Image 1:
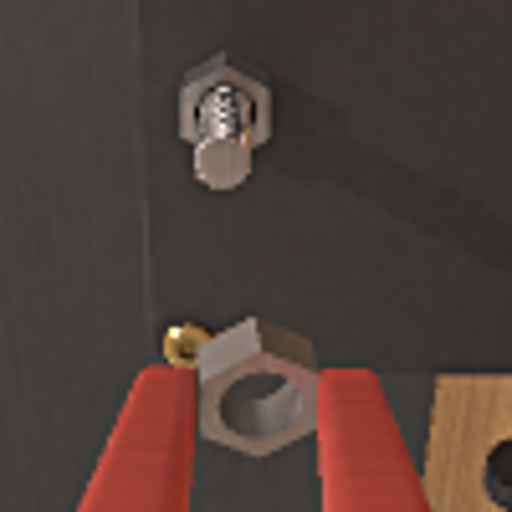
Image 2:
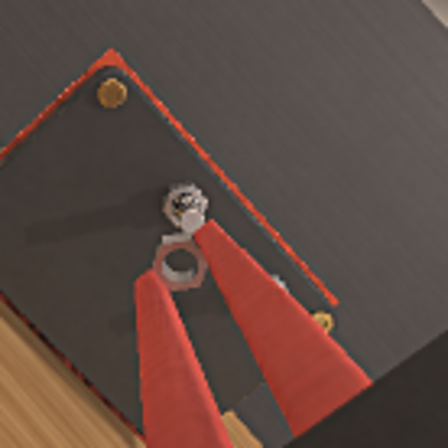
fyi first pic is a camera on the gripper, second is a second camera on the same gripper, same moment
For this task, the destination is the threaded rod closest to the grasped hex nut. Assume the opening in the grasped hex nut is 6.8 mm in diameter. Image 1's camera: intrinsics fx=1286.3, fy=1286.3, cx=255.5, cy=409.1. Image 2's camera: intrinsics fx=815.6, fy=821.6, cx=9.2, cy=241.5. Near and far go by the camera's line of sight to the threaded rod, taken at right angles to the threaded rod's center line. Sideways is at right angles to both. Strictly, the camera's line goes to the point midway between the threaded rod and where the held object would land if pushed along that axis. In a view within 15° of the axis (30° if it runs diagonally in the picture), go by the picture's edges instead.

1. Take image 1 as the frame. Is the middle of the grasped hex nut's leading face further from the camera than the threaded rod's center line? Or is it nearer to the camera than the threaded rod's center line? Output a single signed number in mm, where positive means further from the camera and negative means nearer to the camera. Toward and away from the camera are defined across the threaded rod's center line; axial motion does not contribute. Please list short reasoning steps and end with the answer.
Image 1: leading end at x=253, y=368, threaded rod at x=222, y=163
Image 2: leading end at x=181, y=256, threaded rod at x=192, y=222
Let g be the gap along the axis, d the offset away from image 1's camera, and s the offset to the right in image 1
s ≈ 3.5 mm
In image 1 it looks 16.8 mm out along the axis: 0.4 g + 0.92 d - 0.03 s = 16.8
In image 2 it looks 5.2 mm out along the axis: 0.31 g - 0.92 d + 0.24 s = 5.2
Solving: g = 30.0 mm, d = 5.4 mm
Answer: 5.4

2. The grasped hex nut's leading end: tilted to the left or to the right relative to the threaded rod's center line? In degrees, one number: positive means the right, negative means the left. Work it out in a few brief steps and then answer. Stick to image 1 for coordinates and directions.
Leading end at x=253, y=368
10 mm back along its center line: x=267, y=444
If it were straight, that would be at x=252, y=437
The difference has a component of 16.0 px to the right
At about 12.76 px/mm, that's 16.0 / 12.76 = 1.3 mm
Its rear end leans asin(1.3 / 10) = 7° that way, so its leading end points to the left
Answer: -7

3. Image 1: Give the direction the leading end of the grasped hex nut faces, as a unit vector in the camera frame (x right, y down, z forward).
[-0.12, -0.62, 0.78]

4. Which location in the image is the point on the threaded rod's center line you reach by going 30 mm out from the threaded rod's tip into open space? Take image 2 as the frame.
x=212, y=265

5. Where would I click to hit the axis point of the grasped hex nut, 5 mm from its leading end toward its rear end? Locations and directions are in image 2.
x=180, y=265

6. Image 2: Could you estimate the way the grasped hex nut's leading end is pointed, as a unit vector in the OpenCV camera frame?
[0.22, -0.33, 0.92]

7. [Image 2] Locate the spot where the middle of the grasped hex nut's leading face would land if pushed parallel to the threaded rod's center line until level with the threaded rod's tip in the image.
x=165, y=214

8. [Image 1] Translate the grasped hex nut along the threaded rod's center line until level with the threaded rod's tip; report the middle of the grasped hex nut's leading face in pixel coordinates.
x=255, y=213
